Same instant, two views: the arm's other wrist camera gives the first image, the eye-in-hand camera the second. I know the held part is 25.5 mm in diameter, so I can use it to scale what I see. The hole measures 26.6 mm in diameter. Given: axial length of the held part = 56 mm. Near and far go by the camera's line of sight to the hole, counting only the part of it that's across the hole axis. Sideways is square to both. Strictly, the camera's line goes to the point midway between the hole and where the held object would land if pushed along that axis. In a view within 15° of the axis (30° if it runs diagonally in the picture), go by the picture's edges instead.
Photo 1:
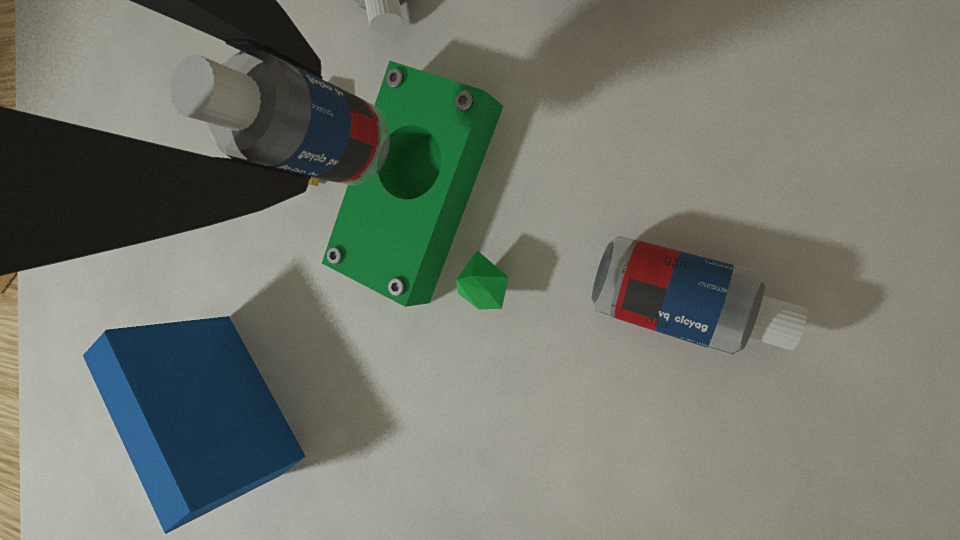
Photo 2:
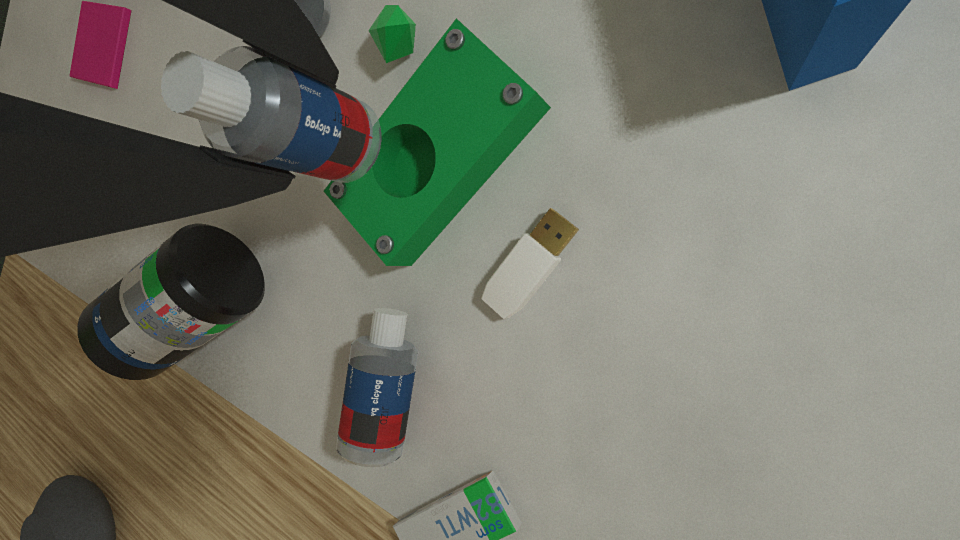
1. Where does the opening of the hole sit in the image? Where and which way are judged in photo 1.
(408, 162)

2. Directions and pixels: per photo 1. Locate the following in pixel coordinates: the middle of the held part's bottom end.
(357, 144)

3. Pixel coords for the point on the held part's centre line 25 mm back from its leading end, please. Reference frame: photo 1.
(300, 123)

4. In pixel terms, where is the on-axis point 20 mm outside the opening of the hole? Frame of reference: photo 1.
(376, 151)

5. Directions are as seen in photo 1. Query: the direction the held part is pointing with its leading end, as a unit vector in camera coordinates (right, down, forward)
[0.39, -0.01, 0.92]

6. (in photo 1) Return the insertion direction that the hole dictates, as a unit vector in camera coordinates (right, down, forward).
[0.39, -0.01, 0.92]

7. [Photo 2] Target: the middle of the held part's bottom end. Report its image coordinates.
(349, 142)

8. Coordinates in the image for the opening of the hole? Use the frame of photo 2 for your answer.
(403, 160)

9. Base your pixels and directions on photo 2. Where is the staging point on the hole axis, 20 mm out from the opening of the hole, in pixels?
(371, 149)

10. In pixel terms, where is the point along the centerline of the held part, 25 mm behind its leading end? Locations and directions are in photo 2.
(291, 121)

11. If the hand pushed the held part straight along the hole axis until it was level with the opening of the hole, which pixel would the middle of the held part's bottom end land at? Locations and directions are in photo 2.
(402, 160)

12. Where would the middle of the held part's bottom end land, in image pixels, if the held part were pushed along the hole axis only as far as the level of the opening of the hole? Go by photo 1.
(409, 162)

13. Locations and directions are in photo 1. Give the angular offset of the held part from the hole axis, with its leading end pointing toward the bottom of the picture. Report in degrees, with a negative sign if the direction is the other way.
-0.1

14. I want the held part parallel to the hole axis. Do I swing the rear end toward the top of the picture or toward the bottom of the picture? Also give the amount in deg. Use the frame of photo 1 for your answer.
0.1° up

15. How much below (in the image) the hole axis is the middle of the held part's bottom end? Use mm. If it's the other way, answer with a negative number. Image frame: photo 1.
0

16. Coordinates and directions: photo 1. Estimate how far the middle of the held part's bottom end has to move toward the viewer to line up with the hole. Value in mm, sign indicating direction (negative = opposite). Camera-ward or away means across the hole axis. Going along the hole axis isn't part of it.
0
